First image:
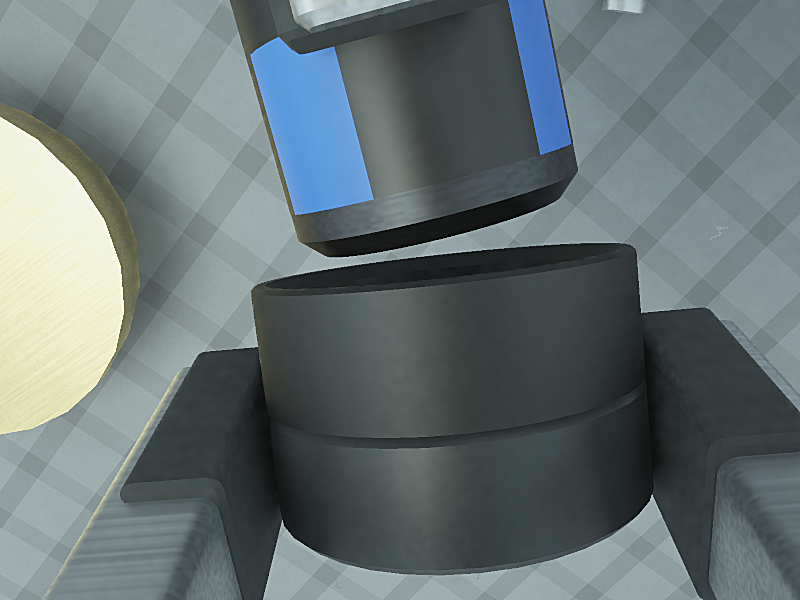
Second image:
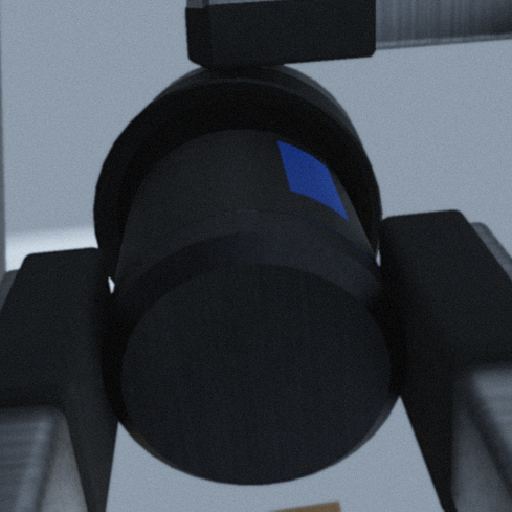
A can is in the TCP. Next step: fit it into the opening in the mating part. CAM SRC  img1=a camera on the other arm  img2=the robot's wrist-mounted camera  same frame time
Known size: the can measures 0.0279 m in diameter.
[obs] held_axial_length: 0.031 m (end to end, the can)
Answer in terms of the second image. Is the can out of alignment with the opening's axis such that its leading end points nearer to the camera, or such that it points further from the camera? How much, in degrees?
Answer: nearer, 6°

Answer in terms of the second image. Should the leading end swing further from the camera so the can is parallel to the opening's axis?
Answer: yes

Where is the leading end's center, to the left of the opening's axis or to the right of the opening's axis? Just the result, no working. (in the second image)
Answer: right

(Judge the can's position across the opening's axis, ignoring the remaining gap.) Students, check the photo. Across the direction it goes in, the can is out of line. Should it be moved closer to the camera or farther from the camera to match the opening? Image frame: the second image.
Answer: Farther

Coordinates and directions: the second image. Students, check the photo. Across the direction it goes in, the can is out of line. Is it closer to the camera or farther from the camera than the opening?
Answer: Closer

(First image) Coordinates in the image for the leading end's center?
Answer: [440, 223]

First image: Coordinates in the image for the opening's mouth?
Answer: [439, 264]

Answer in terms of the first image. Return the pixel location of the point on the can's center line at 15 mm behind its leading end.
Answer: [403, 70]

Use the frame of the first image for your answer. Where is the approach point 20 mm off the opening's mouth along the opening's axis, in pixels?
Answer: [418, 60]

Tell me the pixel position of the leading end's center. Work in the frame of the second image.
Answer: [239, 230]

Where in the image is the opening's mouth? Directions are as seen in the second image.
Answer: [234, 224]

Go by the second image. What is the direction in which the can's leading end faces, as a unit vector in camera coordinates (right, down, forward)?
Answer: [0.00, -0.41, 0.91]

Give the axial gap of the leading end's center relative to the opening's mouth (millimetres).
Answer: 4.0 mm

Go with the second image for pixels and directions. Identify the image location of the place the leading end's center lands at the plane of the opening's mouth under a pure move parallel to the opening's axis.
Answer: [241, 220]

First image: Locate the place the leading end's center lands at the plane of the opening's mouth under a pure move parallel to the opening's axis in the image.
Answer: [444, 263]
